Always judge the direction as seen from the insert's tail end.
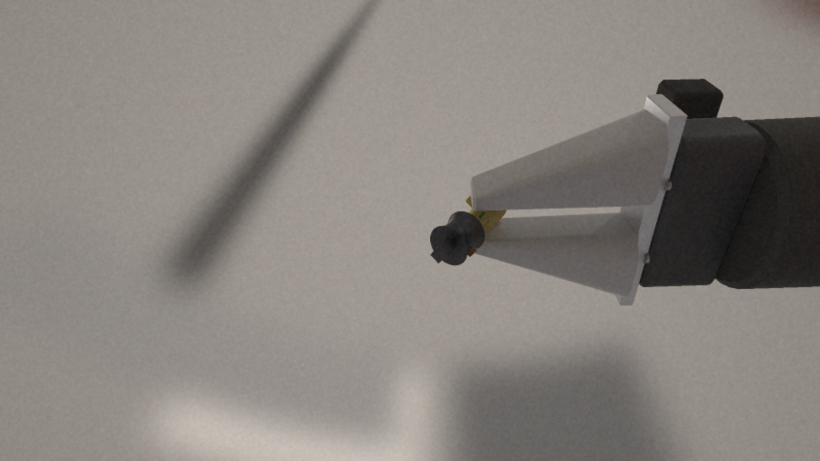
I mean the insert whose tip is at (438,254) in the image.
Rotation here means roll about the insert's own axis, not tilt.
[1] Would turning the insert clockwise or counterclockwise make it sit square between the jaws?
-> Clockwise
